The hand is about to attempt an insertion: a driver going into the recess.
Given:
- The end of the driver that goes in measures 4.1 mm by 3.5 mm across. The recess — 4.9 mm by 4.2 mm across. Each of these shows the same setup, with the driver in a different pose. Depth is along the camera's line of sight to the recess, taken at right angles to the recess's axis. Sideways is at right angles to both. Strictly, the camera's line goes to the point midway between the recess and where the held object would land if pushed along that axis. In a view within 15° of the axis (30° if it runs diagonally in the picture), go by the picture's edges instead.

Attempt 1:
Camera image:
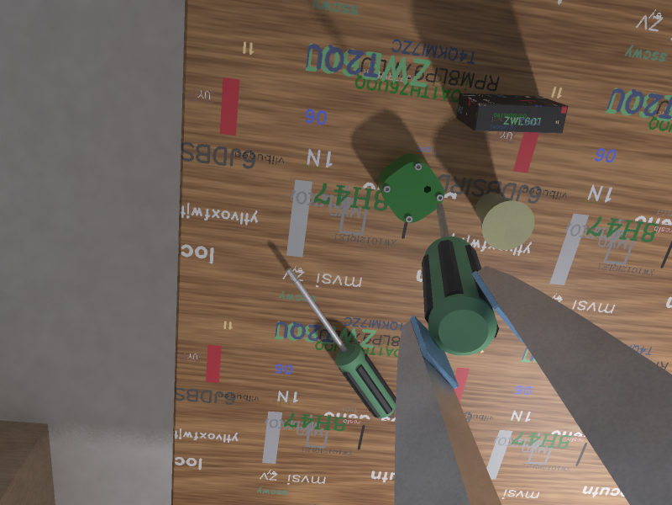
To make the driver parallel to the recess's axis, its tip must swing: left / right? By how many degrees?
Left, 10°

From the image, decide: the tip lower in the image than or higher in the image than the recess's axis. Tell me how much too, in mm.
Higher, 1.3 mm
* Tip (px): (439, 206)
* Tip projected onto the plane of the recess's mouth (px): (426, 187)
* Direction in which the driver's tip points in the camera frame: [0.14, -0.35, 0.93]

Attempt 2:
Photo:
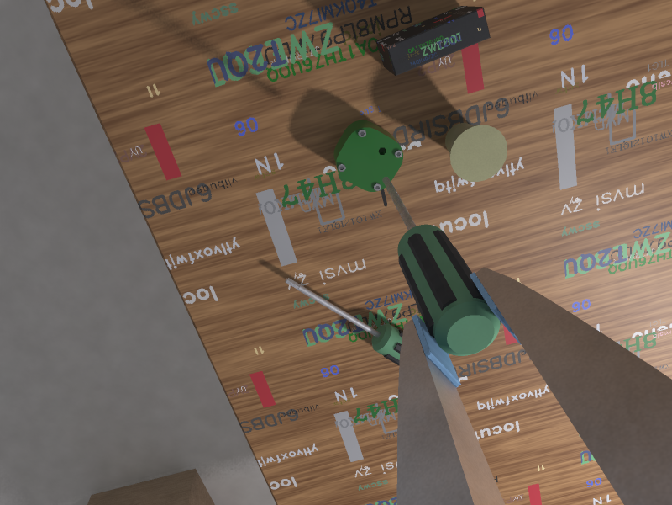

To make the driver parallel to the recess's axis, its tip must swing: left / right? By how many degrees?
Right, 1°

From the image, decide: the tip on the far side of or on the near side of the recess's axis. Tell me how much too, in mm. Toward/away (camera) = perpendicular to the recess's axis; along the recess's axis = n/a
Far side, 7.9 mm
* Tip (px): (385, 179)
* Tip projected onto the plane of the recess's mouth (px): (379, 167)
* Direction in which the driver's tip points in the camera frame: [-0.09, -0.46, 0.88]

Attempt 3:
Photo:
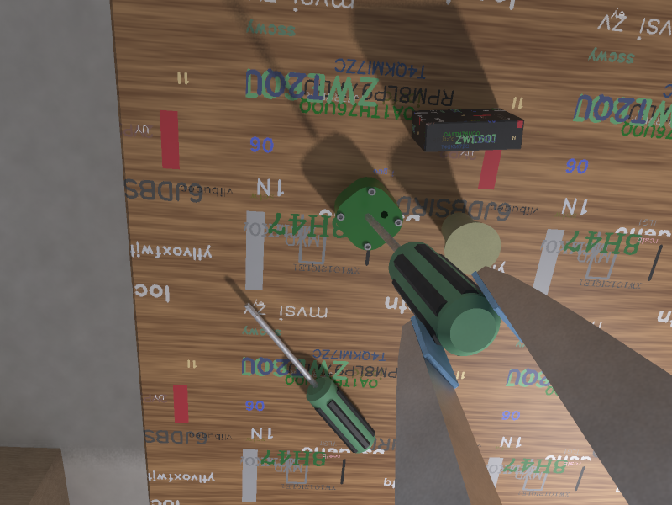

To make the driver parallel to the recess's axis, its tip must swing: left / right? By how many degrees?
Right, 9°

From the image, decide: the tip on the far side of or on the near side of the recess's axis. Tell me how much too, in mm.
Near side, 6.0 mm
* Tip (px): (367, 216)
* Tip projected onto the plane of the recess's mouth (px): (365, 210)
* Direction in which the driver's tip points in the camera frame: [-0.17, -0.31, 0.94]

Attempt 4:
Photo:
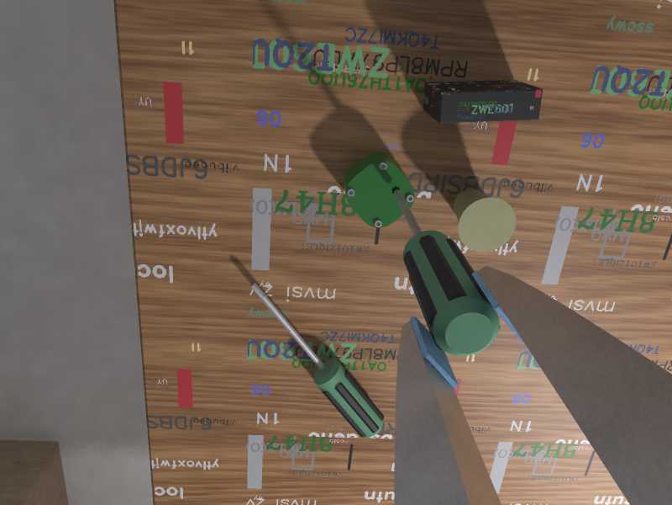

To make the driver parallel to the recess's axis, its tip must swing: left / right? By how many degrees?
0°

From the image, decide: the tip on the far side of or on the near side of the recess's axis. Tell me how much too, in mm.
0.0 mm
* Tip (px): (397, 192)
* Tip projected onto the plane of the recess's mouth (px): (395, 190)
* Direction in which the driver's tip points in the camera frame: [-0.04, -0.41, 0.91]

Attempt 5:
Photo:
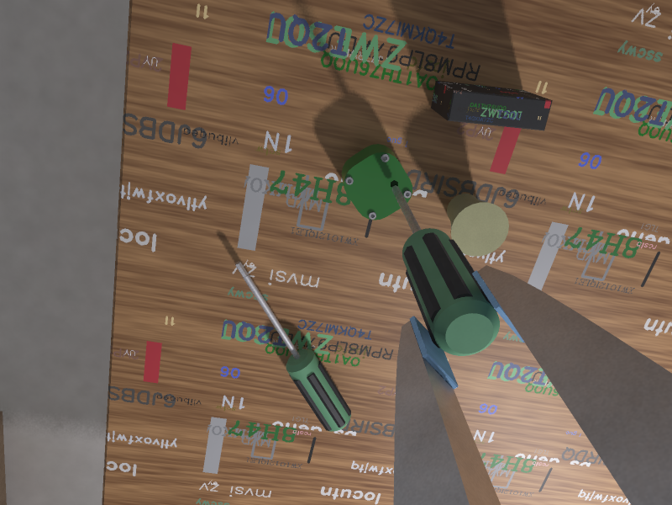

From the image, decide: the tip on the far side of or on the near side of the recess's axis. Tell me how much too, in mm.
Far side, 0.9 mm
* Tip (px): (395, 188)
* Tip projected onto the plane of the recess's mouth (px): (393, 186)
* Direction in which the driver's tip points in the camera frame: [-0.05, -0.42, 0.90]

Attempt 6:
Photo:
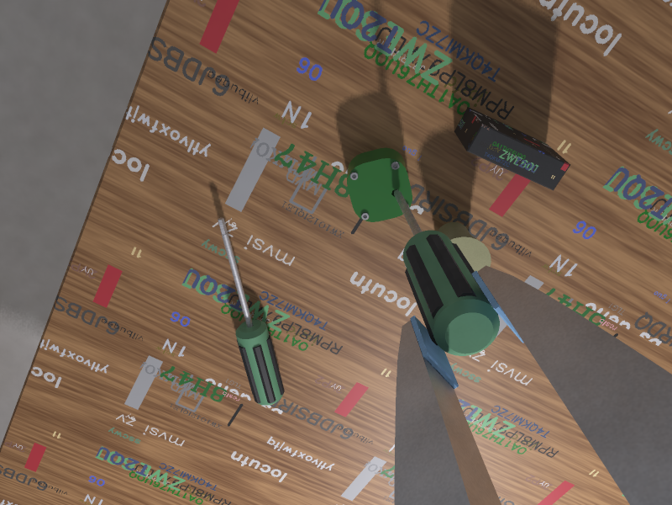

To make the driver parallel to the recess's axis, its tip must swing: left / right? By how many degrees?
Right, 6°

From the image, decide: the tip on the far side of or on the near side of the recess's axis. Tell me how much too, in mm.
Near side, 0.7 mm
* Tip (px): (397, 192)
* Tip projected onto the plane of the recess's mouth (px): (396, 191)
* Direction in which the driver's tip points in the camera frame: [-0.04, -0.41, 0.91]

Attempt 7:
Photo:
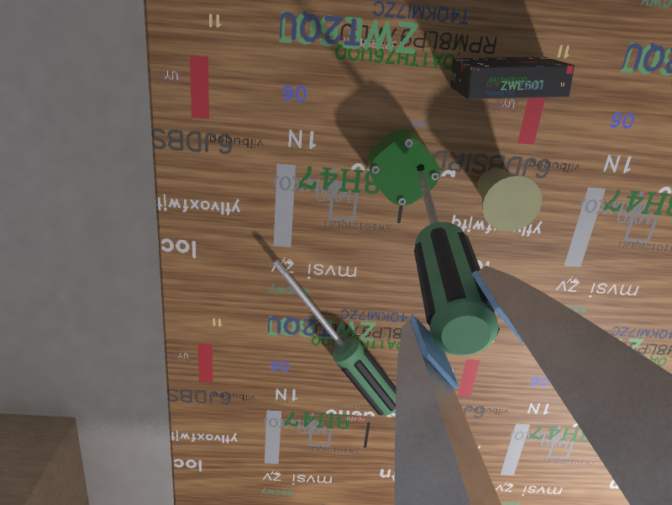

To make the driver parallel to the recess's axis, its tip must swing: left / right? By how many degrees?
Left, 5°

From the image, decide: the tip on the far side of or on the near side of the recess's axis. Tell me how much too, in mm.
Far side, 0.2 mm
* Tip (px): (421, 174)
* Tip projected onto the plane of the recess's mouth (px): (418, 169)
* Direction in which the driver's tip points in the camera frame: [0.05, -0.48, 0.88]
